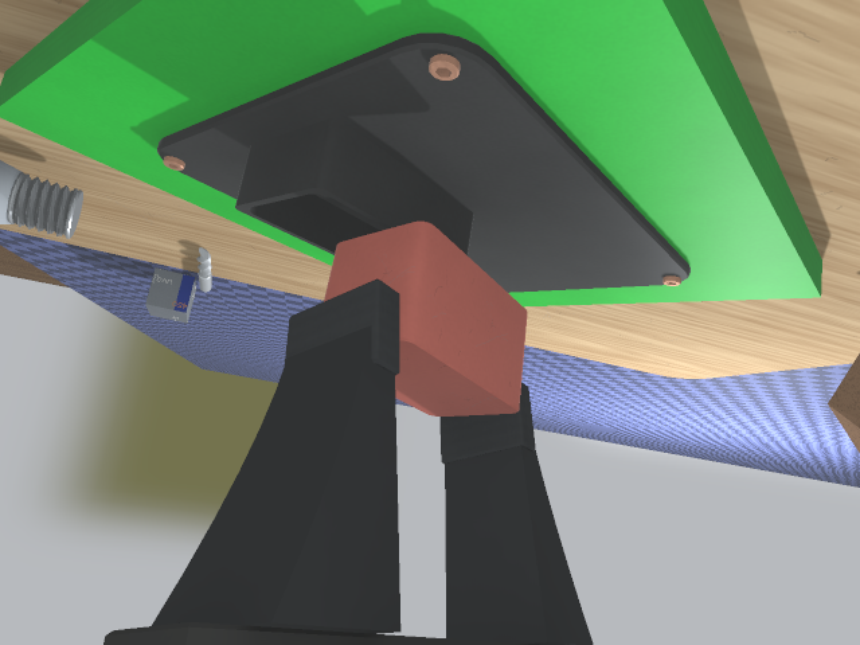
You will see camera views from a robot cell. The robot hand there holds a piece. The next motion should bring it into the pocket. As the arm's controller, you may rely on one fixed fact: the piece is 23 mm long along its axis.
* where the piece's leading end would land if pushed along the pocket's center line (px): [443, 250]

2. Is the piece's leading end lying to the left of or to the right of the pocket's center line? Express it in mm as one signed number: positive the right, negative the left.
18.6

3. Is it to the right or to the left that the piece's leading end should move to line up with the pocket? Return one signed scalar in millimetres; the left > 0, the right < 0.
18.6
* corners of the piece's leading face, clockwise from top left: [331, 243], [426, 217], [532, 313], [445, 326]
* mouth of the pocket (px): [356, 240]

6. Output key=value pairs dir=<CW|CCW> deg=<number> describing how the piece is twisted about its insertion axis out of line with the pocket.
dir=CW deg=2.3

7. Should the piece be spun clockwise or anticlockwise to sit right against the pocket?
anticlockwise

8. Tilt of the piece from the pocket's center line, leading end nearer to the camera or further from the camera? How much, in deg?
further, 11.4°

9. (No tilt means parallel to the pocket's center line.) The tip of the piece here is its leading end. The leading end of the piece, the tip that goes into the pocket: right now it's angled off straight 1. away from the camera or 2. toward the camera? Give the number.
1
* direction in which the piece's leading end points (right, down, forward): [0.14, -0.91, 0.40]
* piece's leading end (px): [437, 280]
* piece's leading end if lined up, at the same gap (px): [350, 270]

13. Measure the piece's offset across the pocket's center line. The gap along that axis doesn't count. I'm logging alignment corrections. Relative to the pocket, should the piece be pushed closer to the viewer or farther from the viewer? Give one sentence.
It should be pushed farther from the viewer.

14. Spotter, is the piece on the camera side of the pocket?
Yes
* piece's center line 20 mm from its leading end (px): [424, 369]
